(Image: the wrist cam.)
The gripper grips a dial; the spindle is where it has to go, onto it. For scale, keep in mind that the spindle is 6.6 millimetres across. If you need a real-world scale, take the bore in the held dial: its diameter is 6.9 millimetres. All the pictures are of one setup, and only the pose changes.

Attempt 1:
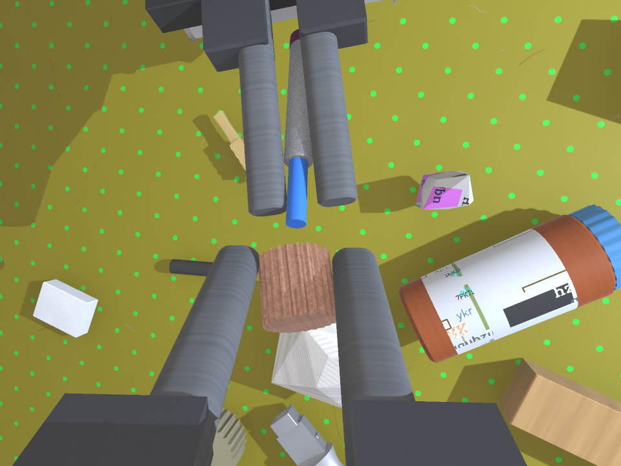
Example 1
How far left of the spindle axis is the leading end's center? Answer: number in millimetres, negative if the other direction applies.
0
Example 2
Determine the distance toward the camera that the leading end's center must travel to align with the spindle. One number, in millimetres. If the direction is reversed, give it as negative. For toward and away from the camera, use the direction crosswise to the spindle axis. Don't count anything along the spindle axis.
-3
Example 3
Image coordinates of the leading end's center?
(293, 257)
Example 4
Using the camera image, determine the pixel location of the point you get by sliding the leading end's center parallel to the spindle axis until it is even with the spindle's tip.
(295, 219)
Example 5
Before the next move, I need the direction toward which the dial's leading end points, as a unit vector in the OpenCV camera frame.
[-0.12, -0.90, 0.41]

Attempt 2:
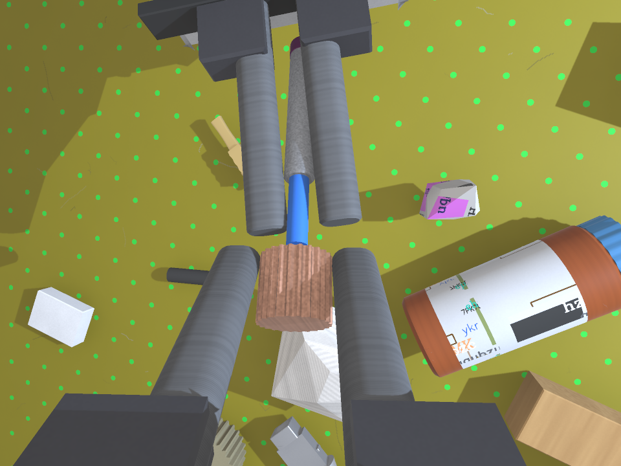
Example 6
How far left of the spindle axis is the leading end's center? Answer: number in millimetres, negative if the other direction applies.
0
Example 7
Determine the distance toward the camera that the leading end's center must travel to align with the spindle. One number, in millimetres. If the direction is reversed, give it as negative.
0
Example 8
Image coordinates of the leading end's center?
(296, 257)
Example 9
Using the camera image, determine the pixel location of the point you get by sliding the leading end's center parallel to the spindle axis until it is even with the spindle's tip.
(296, 245)
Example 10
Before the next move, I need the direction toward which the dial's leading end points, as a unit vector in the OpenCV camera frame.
[0.02, -0.91, 0.40]

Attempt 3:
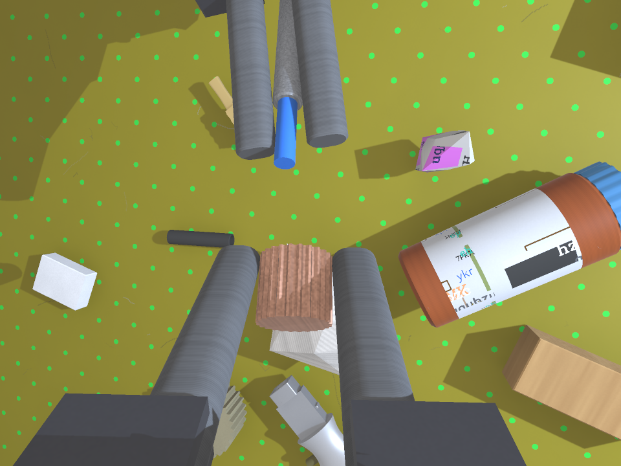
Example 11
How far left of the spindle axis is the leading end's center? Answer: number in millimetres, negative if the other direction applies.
-5
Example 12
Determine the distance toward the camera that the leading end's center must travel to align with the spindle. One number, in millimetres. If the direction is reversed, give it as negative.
8
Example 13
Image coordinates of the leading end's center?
(296, 257)
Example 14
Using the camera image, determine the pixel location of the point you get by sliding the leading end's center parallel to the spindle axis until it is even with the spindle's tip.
(299, 177)
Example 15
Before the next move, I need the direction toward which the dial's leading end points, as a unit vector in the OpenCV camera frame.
[0.02, -0.91, 0.40]

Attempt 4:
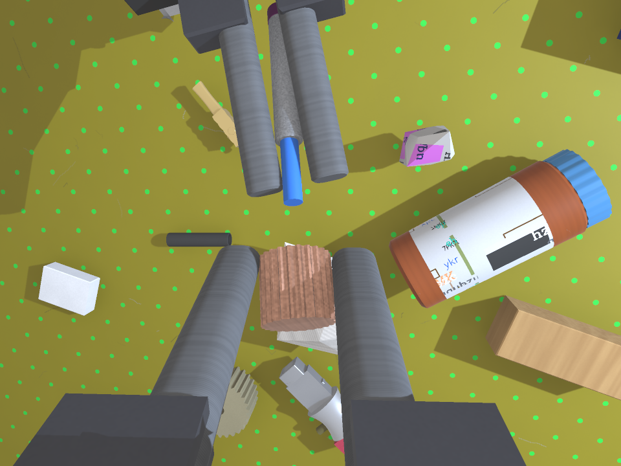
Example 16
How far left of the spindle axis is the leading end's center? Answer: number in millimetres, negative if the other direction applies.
1
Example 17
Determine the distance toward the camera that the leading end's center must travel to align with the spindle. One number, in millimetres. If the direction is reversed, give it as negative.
-12
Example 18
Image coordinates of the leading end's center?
(294, 257)
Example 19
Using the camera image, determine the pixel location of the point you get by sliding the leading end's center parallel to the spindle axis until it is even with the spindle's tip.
(290, 188)
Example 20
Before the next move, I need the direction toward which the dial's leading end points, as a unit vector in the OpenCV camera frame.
[-0.08, -0.92, 0.37]

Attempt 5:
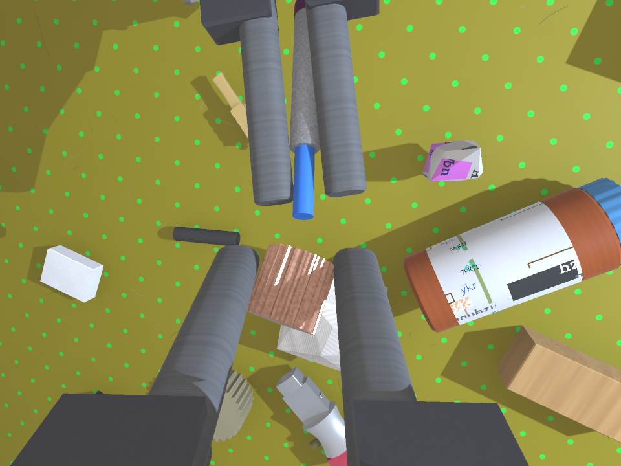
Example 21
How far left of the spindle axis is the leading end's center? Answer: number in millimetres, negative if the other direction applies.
0
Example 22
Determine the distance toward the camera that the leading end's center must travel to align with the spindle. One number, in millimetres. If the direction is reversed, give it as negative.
-2
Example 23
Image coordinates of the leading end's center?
(302, 257)
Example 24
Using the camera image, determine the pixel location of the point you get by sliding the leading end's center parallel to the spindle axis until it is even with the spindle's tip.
(303, 214)
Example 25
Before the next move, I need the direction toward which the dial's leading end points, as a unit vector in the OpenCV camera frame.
[0.32, -0.91, 0.25]
